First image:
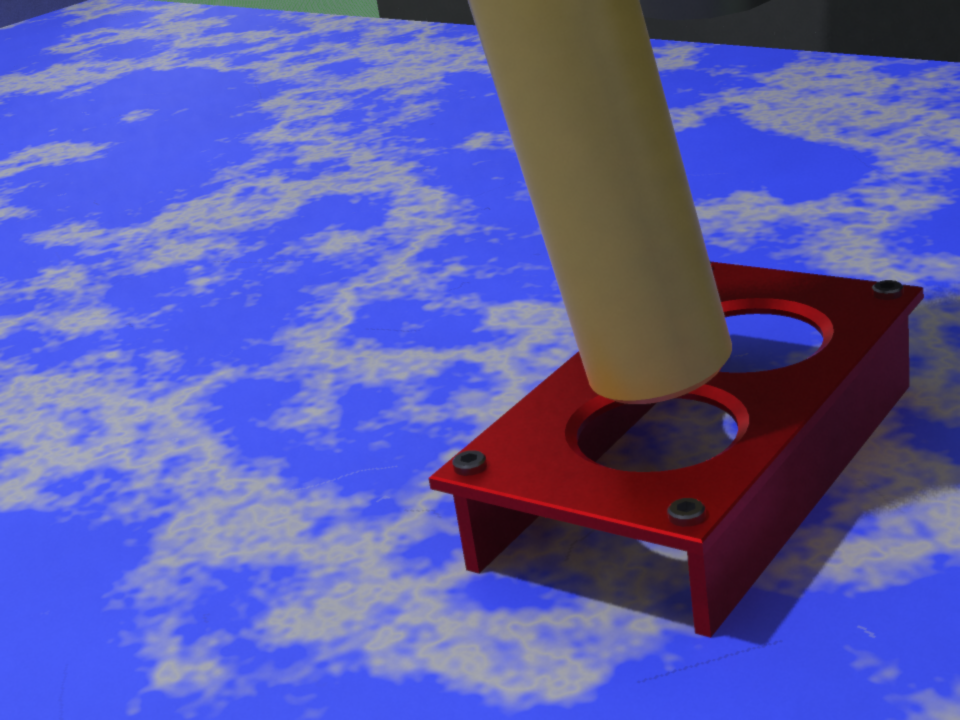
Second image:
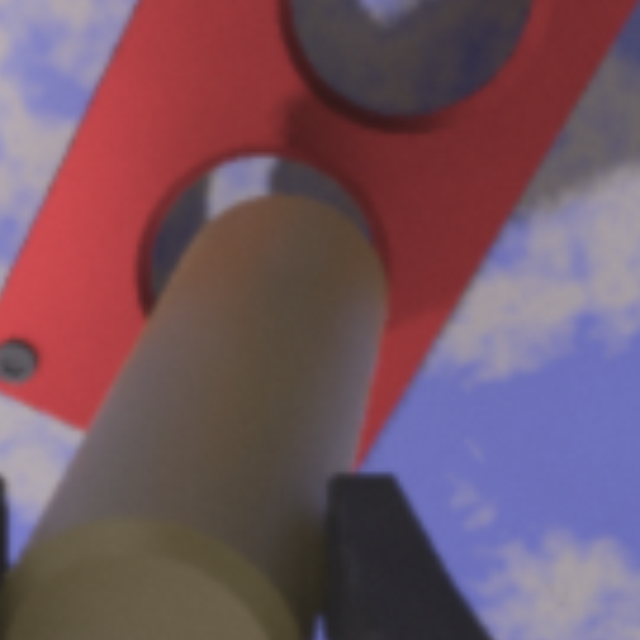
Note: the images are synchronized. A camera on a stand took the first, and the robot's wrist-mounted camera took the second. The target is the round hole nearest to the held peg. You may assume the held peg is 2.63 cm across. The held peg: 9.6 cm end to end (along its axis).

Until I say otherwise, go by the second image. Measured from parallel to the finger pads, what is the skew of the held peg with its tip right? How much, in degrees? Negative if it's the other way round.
10
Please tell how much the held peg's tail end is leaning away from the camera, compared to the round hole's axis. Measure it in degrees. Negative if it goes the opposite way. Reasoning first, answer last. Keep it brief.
Tip at [283, 294]
50 mm back along its center line: [224, 452]
If it were straight, that would be at [306, 456]
The difference has a component of 12.4 px towards the camera
At about 9.15 px/mm, that's 12.4 / 9.15 = 1.4 mm
Its tail end leans asin(1.4 / 50) = 2° that way, so its tip points away from the camera
Answer: -2
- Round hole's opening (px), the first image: [656, 423]
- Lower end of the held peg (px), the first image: [662, 371]
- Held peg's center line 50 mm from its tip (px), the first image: [586, 112]
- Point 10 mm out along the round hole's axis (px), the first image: [650, 375]
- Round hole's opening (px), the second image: [263, 274]
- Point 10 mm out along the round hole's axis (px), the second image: [266, 299]
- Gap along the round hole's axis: 10.2 mm
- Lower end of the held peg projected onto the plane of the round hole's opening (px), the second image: [279, 269]
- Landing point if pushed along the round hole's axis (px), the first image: [667, 421]
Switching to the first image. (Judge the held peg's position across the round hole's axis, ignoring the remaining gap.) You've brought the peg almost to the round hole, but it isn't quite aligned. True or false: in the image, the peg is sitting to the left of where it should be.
False
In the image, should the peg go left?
Yes
